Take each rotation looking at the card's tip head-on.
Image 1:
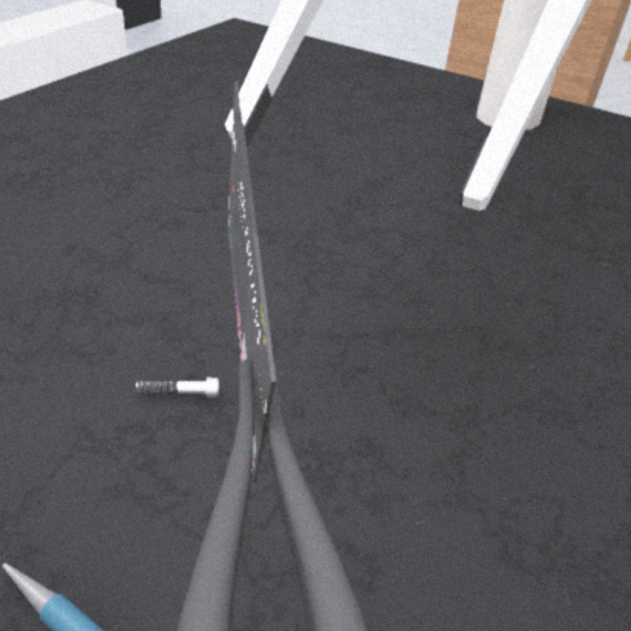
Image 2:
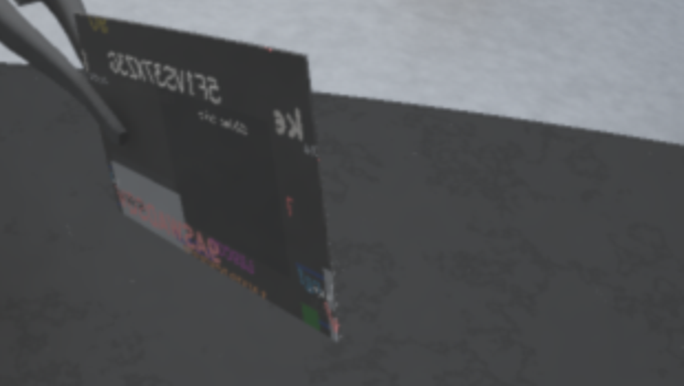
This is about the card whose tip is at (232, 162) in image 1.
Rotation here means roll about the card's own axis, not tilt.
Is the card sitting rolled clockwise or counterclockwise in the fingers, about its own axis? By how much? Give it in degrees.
2 degrees counterclockwise
